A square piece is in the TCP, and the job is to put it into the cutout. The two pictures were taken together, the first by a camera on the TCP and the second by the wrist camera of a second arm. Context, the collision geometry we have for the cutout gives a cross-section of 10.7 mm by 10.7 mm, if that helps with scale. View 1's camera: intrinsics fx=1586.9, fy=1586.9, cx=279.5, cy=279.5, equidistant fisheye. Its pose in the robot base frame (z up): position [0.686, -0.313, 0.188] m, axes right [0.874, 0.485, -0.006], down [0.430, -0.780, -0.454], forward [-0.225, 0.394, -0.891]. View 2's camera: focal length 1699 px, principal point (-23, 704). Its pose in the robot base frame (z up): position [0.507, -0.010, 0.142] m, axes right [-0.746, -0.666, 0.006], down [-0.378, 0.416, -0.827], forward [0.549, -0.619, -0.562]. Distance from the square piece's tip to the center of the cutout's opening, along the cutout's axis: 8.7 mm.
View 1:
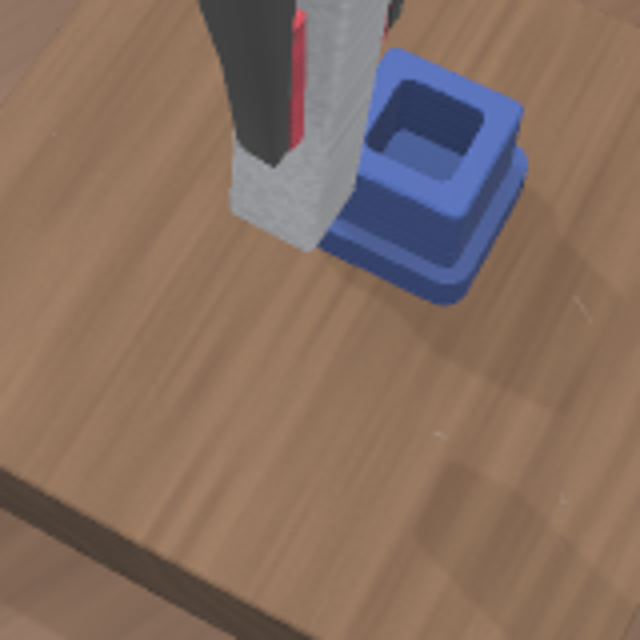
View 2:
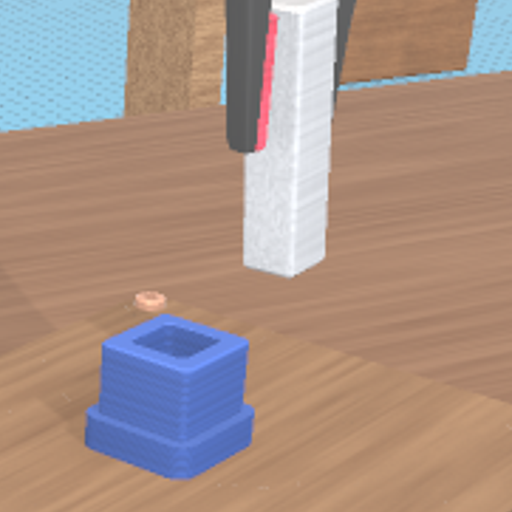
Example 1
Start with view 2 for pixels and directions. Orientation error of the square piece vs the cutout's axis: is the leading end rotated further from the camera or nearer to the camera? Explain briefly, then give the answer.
Leading end at (283, 264)
30 mm back along its center line: (290, 73)
If it were straight, that would be at (304, 71)
The difference has a component of 1.7 px nearer to the camera
At about 1.66 px/mm, that's 1.7 / 1.66 = 1.0 mm
Its upper end leans asin(1.0 / 30) = 2° that way, so its leading end points further from the camera
Answer: Further

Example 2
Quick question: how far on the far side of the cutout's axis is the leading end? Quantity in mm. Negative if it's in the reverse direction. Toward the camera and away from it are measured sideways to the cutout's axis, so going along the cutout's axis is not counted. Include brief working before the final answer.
View 2: leading end at (283, 264), cutout at (175, 340)
View 1: leading end at (292, 200), cutout at (425, 128)
Let g be the gap along the axis, d the offset away from view 2's camera, and s the offset to the right in view 2
s ≈ 15.9 mm
In view 2 it looks 12.8 mm out along the axis: 0.93 g + 0.37 d - 0.01 s = 12.8
In view 1 it looks -9.1 mm out along the axis: 0.54 g - 0.82 d - 0.19 s = -9.1
Solving: g = 8.7 mm, d = 13.1 mm
Answer: 13.1

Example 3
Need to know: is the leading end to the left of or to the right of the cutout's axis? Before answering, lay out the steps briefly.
Leading end at (283, 264), cutout at (175, 340)
Gap along the axis ≈ 8.7 mm
Pushed straight in, it lands at (277, 316)
Its miss has a component of 99.3 px to the right
Scale that way ≈ 6.25 px/mm
Offset = 99.3 / 6.25 = 15.9 mm
Answer: Right

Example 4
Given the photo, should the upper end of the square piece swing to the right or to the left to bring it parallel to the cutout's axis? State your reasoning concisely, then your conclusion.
Leading end at (283, 264)
30 mm back along its center line: (290, 73)
If it were straight, that would be at (304, 71)
The difference has a component of 14.2 px to the left
At about 6.7 px/mm, that's 14.2 / 6.7 = 2.1 mm
Its upper end leans asin(2.1 / 30) = 4° that way, so its leading end points to the right
Answer: Right

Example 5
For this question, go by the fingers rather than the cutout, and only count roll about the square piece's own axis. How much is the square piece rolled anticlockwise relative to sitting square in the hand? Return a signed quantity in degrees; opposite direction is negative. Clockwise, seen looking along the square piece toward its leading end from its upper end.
5

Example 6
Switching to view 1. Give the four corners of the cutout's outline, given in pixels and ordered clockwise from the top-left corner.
(404, 74), (489, 113), (447, 184), (360, 144)

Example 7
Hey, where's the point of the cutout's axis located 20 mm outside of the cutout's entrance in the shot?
(439, 22)

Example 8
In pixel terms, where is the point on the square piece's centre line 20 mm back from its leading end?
(306, 84)

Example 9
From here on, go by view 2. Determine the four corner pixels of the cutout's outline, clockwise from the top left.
(128, 341), (168, 322), (223, 339), (183, 359)

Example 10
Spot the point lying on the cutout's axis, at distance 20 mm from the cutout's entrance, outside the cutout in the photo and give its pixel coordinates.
(185, 216)

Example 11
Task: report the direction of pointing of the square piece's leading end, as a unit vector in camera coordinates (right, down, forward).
[0.07, 0.81, 0.58]

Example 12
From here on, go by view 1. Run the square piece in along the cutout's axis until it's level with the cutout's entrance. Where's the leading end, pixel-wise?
(291, 240)
